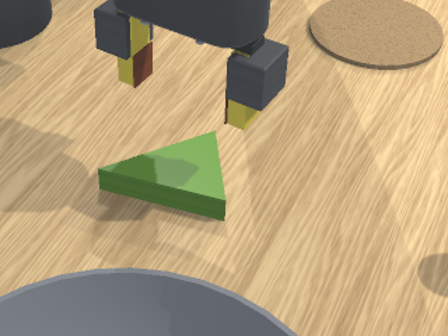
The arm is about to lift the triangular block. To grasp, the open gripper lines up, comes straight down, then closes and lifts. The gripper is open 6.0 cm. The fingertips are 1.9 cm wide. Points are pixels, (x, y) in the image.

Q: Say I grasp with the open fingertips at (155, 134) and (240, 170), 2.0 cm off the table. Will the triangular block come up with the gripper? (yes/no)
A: no
